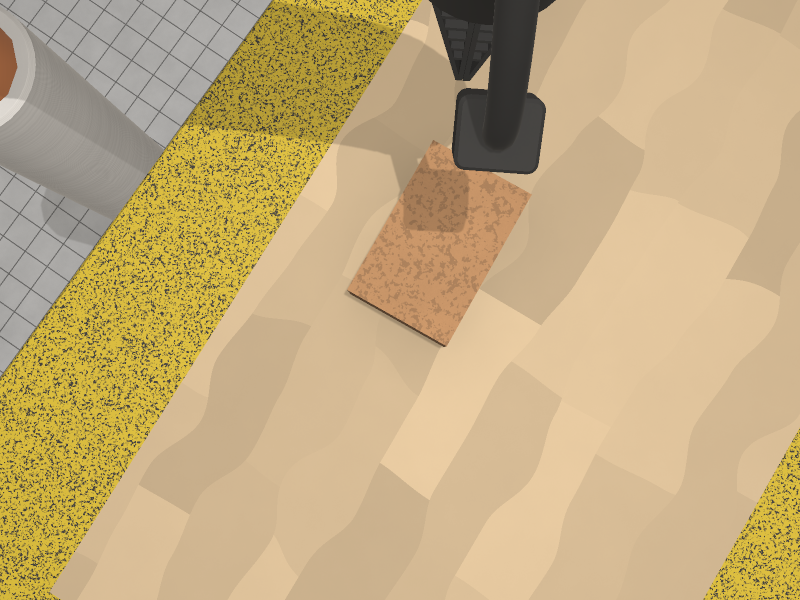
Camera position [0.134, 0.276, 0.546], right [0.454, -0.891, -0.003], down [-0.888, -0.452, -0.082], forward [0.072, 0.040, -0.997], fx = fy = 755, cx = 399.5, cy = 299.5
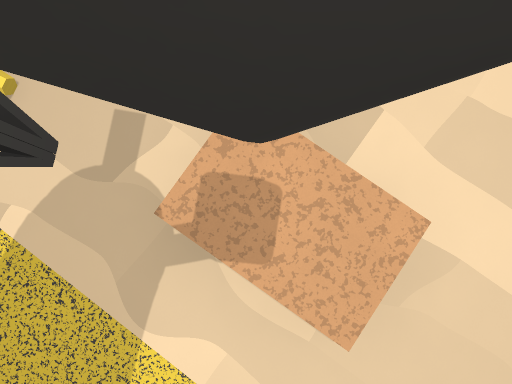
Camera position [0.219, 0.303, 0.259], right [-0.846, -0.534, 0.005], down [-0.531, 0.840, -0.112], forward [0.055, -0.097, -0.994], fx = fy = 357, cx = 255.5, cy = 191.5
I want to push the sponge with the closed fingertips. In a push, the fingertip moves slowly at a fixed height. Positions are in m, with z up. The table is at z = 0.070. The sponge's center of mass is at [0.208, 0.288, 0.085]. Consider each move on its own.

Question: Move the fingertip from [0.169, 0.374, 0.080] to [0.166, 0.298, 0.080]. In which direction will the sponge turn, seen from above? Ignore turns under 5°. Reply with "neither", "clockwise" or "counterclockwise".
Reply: counterclockwise

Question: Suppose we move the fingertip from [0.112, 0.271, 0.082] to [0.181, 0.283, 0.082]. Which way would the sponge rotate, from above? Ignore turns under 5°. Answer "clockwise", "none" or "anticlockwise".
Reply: none

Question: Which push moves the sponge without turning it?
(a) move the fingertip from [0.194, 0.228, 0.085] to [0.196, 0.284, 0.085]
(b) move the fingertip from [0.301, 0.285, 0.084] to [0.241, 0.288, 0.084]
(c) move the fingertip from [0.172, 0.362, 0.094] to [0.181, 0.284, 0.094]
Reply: (b)

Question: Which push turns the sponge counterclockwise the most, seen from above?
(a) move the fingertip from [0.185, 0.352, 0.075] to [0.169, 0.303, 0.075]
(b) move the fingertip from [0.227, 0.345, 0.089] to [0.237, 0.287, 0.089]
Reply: (a)

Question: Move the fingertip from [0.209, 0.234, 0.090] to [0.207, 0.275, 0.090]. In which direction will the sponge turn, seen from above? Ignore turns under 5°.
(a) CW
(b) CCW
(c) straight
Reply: c

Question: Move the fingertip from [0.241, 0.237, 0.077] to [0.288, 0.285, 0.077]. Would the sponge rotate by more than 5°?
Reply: Yes.

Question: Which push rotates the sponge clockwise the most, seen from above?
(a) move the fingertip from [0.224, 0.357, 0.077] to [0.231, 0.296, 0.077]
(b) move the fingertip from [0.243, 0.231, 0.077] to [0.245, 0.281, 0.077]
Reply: (a)
